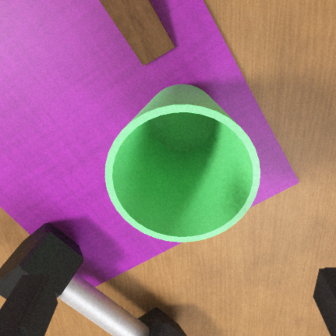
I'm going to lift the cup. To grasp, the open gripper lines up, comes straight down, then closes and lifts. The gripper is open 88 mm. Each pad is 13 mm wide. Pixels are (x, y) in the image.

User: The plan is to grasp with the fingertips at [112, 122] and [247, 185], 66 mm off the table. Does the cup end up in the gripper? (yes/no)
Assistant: yes
